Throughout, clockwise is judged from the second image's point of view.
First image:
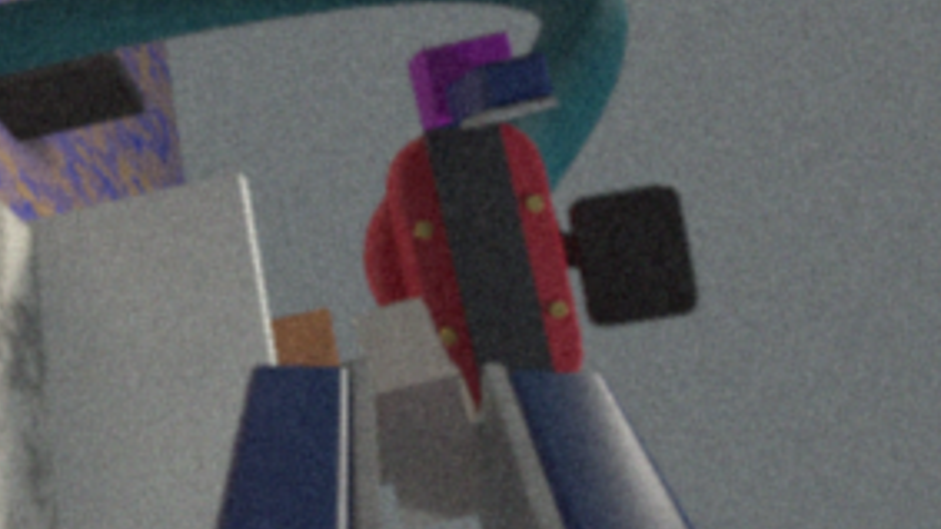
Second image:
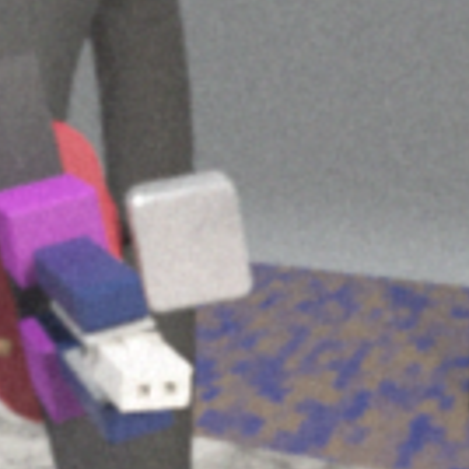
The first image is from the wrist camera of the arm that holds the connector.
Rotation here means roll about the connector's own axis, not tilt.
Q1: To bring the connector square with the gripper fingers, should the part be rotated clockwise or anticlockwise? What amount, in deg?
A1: anticlockwise, 15 degrees
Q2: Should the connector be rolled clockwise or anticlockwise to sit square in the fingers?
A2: anticlockwise
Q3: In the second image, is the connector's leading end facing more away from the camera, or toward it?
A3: toward
